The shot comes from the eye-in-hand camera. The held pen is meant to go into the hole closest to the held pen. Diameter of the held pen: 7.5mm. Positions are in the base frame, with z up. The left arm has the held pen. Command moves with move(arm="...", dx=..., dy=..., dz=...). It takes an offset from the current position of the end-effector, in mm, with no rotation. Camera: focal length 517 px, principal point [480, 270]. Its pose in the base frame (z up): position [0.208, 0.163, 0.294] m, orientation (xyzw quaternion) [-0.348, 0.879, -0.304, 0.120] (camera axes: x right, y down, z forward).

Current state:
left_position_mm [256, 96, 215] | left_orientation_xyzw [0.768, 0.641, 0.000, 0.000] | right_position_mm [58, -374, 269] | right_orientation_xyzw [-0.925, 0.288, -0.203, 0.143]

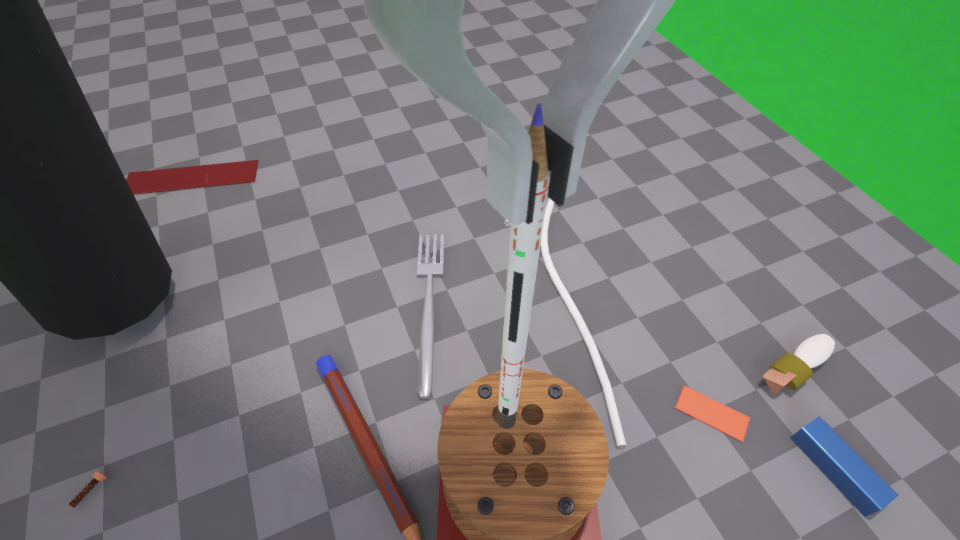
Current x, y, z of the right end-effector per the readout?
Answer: [58, -374, 269]
